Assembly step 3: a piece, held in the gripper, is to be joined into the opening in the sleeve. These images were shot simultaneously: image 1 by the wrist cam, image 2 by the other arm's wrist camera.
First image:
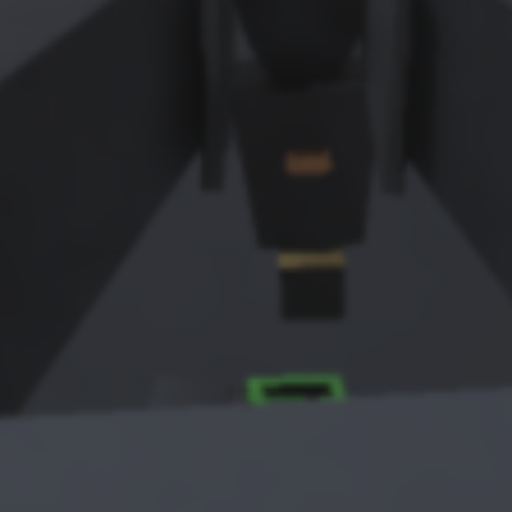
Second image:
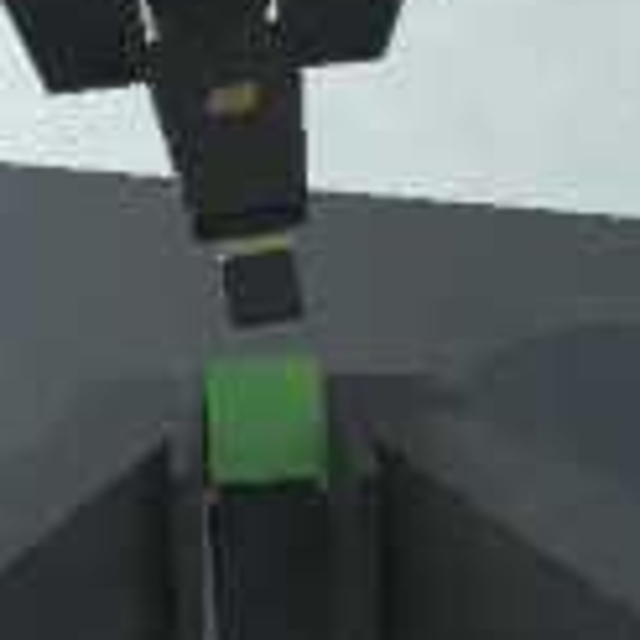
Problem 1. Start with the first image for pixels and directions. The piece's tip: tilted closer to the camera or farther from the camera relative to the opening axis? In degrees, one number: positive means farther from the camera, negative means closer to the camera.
-1.9

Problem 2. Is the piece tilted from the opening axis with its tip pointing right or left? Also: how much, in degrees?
5.2 degrees right

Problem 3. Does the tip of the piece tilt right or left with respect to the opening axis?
Right

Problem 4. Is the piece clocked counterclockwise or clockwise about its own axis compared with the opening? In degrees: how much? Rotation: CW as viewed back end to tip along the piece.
Unclear from this view: somewhere between 17.0 degrees clockwise and 11.0 degrees counterclockwise. A closer look or another angle would help.

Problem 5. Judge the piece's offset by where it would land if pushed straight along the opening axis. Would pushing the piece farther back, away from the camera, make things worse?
Yes

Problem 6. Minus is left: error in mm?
1.3 mm

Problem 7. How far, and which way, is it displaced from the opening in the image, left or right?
1.3 mm right

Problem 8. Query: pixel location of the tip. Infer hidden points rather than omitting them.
[313, 315]

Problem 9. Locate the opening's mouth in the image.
[297, 390]

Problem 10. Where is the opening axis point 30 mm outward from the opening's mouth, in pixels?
[311, 157]

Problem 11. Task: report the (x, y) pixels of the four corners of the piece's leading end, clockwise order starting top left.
[281, 311], [344, 309], [345, 319], [281, 321]

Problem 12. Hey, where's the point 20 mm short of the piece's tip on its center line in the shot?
[307, 161]

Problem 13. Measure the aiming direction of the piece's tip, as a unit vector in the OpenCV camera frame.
[0.04, 0.96, 0.29]

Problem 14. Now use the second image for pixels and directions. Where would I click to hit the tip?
[268, 321]

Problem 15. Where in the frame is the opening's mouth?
[256, 364]

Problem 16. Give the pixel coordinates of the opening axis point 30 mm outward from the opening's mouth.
[234, 80]

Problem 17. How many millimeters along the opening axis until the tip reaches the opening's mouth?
6.1 mm

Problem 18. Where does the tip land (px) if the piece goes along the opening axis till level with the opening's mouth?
[272, 378]

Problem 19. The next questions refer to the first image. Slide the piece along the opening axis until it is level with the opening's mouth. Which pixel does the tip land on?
[310, 359]

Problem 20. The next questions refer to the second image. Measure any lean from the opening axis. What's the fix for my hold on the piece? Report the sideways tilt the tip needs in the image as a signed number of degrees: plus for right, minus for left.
-5.2°

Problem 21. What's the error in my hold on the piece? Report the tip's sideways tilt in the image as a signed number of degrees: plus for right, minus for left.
5.2°
